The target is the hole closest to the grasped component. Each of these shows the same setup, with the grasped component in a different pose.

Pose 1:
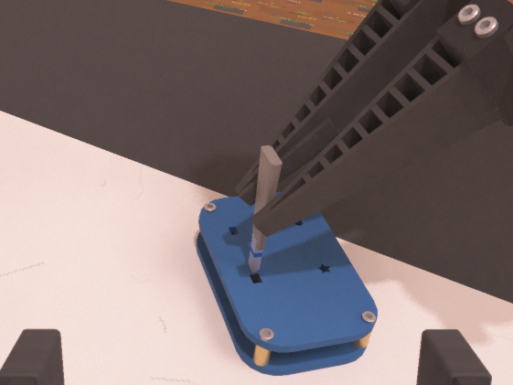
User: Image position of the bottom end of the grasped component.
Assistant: [253, 270]
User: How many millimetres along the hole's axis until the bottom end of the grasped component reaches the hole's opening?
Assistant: 0 mm

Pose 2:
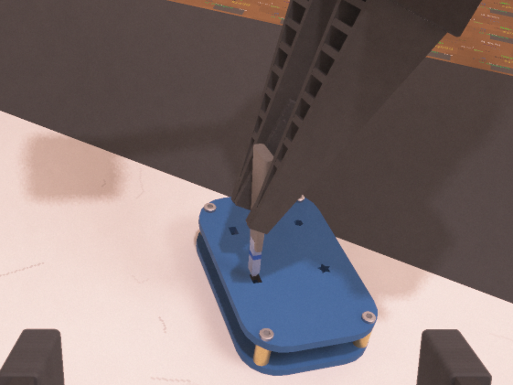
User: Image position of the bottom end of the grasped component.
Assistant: [253, 274]
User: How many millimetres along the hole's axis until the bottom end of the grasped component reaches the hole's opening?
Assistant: 2 mm

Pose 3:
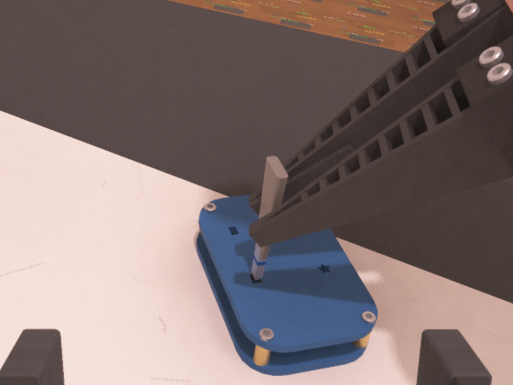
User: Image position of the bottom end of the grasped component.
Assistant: [256, 278]
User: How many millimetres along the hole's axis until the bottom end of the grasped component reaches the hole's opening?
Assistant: 0 mm

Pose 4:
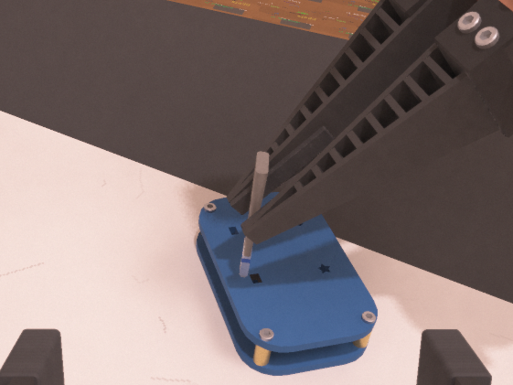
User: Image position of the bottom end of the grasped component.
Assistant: [243, 275]
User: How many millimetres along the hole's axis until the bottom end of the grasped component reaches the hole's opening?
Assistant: 2 mm

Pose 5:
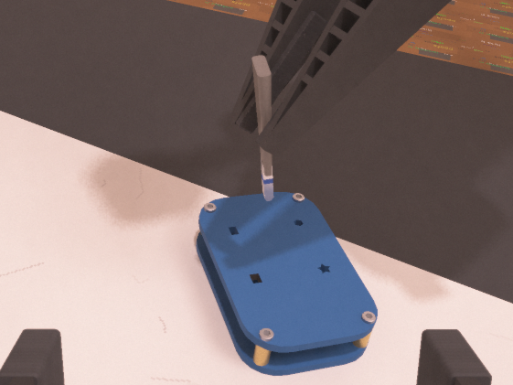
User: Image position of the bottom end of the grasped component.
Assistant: [268, 199]
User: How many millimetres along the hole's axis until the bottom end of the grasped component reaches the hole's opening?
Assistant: 32 mm

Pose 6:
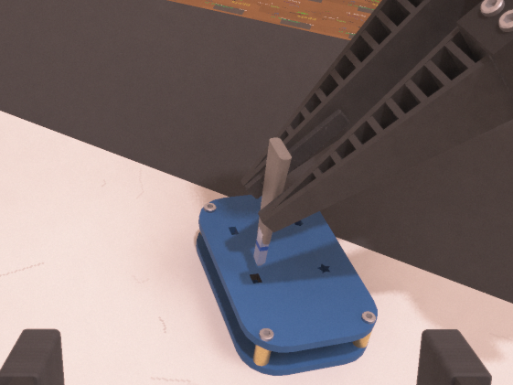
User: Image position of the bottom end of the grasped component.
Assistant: [258, 263]
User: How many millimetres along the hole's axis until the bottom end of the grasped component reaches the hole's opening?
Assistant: 7 mm

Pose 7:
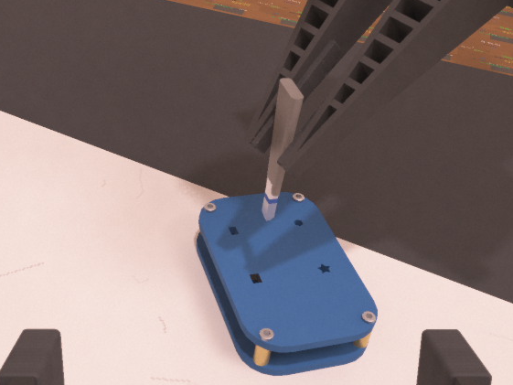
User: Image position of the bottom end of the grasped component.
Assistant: [267, 218]
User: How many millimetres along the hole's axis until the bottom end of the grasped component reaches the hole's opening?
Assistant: 26 mm
